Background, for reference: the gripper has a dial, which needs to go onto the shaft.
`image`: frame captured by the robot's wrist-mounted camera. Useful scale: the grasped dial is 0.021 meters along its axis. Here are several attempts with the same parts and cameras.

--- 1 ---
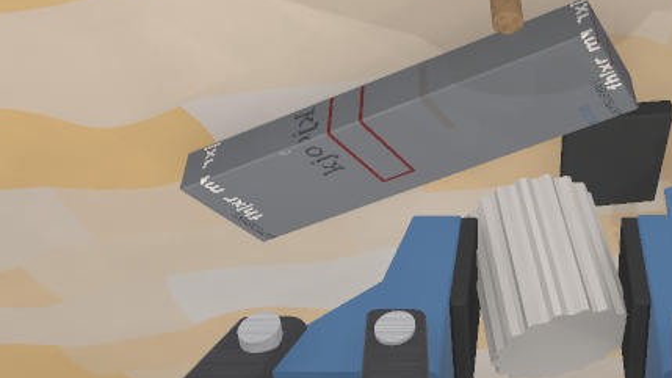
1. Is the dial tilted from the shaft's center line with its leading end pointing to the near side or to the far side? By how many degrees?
0.7° to the far side

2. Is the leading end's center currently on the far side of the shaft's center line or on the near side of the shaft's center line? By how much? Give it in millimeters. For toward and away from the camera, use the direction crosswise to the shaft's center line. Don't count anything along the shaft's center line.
0.1 mm to the near side

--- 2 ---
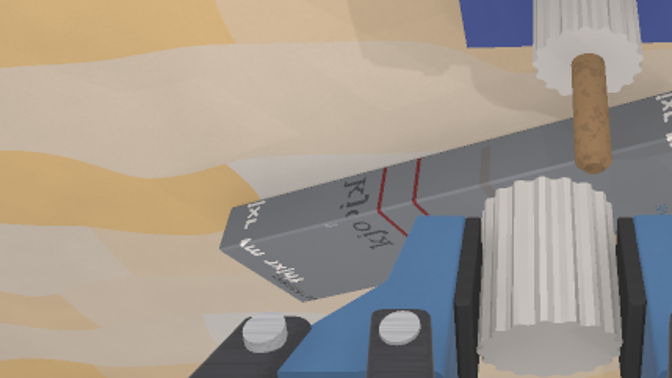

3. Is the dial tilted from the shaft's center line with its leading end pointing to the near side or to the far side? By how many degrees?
0.0°

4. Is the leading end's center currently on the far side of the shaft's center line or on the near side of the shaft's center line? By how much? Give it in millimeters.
0.1 mm to the far side

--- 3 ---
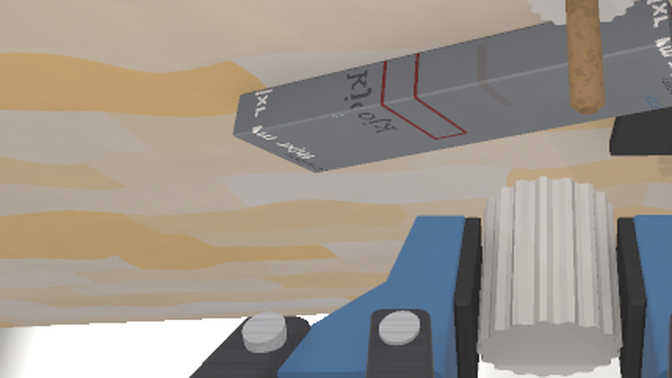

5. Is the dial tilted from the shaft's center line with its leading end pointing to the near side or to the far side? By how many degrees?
13.9° to the far side

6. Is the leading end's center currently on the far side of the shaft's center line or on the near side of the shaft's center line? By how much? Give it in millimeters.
4.0 mm to the near side

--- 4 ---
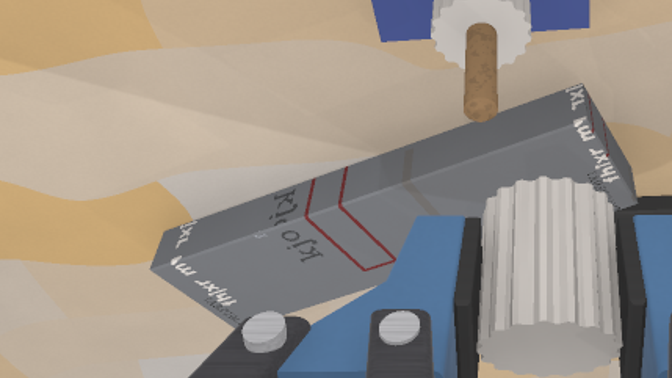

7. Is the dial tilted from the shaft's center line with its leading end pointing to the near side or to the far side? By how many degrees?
6.7° to the near side

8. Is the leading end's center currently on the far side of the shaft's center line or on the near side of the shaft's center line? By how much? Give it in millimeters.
0.9 mm to the near side

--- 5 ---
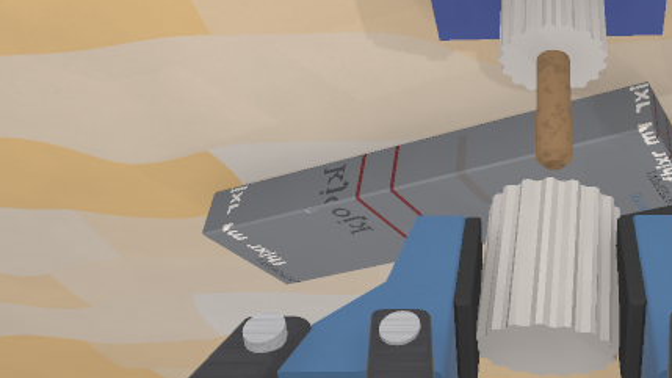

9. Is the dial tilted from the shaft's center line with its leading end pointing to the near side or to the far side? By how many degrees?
0.2° to the far side

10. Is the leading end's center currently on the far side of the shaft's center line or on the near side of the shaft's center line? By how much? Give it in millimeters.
1.6 mm to the near side

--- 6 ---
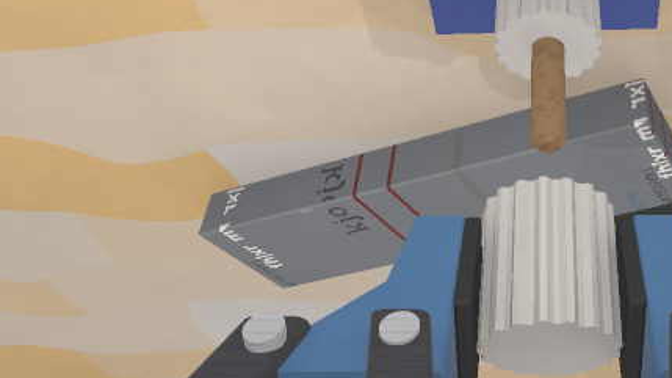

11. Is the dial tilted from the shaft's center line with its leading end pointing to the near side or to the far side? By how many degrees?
0.0°

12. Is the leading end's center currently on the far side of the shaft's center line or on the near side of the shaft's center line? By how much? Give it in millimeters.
0.0 mm

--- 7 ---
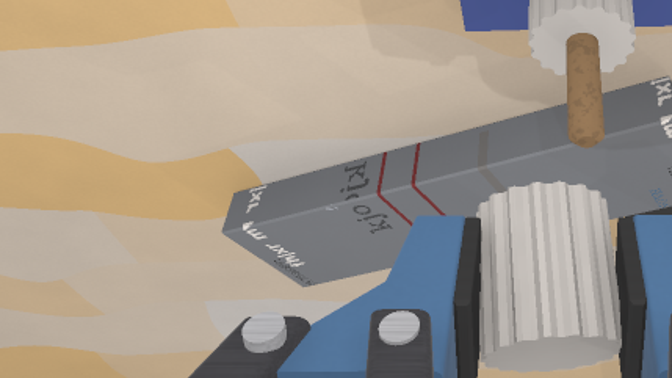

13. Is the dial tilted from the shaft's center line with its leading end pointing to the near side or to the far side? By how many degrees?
7.8° to the near side

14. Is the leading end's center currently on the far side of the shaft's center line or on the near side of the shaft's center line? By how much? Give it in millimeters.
0.8 mm to the near side

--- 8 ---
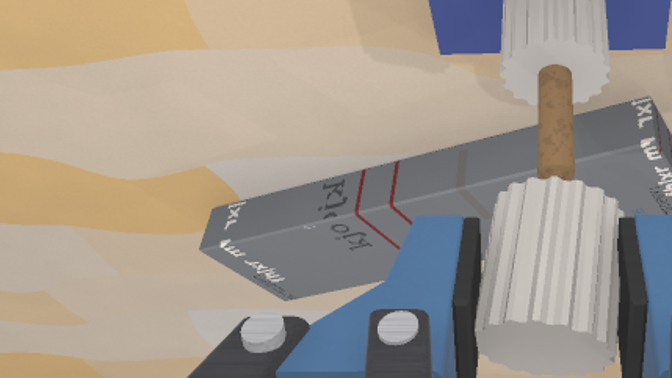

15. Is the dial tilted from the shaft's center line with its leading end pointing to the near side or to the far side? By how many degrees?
0.6° to the far side

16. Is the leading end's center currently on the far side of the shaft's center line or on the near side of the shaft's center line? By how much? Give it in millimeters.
1.3 mm to the near side
